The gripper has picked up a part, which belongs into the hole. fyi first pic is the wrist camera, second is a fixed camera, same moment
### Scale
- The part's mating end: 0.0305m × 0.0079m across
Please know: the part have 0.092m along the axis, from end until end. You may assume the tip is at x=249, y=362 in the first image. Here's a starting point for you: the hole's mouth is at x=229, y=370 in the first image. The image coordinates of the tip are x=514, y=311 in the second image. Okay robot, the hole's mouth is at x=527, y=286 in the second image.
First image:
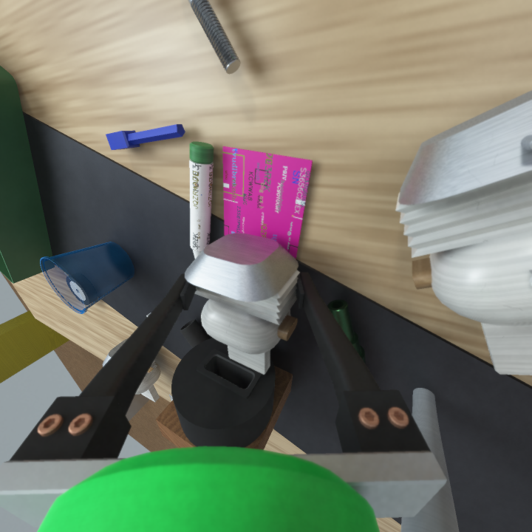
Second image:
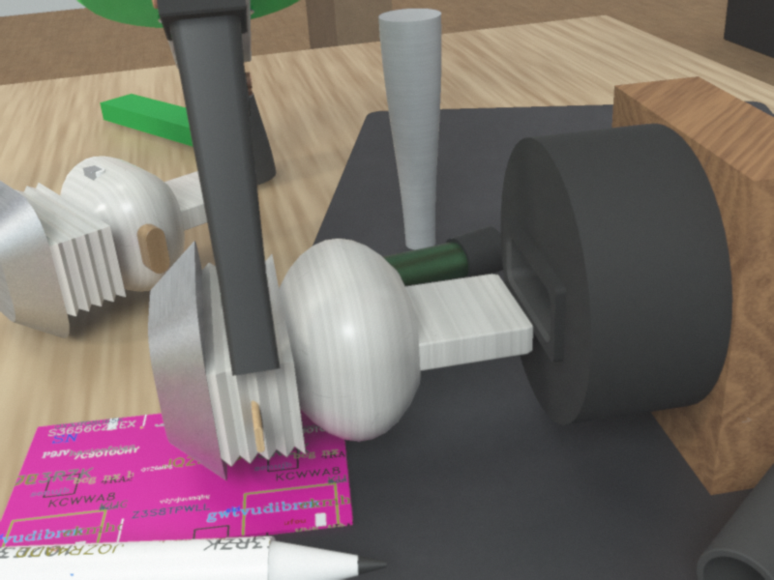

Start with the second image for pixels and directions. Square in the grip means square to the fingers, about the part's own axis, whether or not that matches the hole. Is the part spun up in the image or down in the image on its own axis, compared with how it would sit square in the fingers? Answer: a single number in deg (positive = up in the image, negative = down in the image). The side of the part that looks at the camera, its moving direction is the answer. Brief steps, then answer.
Across its tip, its midline runs from x=514, y=323 to x=514, y=298
Square in the fingers, that would run from x=516, y=325 to x=512, y=297
So it's rolled about 29° down in the image
Final answer: -29
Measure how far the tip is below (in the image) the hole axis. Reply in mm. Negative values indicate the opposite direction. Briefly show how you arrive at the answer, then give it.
Tip at x=514, y=311, hole at x=527, y=286
Gap along the axis ≈ 0.6 mm
Pushed straight in, it lands at x=516, y=310
Its miss has a component of 23.3 px down in the image
Scale that way ≈ 3.88 px/mm
Offset = 23.3 / 3.88 = 6.0 mm
Final answer: +6.0
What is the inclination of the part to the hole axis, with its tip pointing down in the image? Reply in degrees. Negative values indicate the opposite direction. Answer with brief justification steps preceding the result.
Tip at x=514, y=311
50 mm back along its center line: x=327, y=339
If it were straight, that would be at x=326, y=336
The difference has a component of 2.8 px down in the image
At about 3.88 px/mm, that's 2.8 / 3.88 = 0.7 mm
Its rear end leans asin(0.7 / 50) = 1° that way, so its tip points up in the image
Final answer: -1
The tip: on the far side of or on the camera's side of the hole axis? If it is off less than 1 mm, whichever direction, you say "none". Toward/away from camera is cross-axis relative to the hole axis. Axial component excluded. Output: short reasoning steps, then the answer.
The second image: tip at x=514, y=311, hole at x=527, y=286
The first image: tip at x=249, y=362, hole at x=229, y=370
Let g be the gap along the axis, d the offset away from the second image's camera, and s the offset downward in the second image
s ≈ 6.0 mm
In the second image it looks 4.2 mm out along the axis: 0.96 g + 0.26 d = 4.2
In the first image it looks 14.7 mm across the axis (right is positive): 0.99 d + 0.17 s = 14.7
Solving: g = 0.6 mm, d = 13.8 mm
Final answer: far side
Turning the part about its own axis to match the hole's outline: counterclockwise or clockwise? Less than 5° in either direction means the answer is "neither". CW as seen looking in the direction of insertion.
neither
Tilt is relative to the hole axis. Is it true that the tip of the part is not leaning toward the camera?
Yes
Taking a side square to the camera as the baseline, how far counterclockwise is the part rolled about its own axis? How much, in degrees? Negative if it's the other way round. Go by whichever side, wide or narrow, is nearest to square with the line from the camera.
-31
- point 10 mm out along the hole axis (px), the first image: x=228, y=361
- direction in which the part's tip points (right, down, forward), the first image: [0.00, 0.86, 0.51]
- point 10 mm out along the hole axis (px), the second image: x=488, y=291
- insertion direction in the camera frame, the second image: [0.98, -0.13, 0.11]
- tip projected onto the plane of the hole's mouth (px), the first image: x=249, y=362
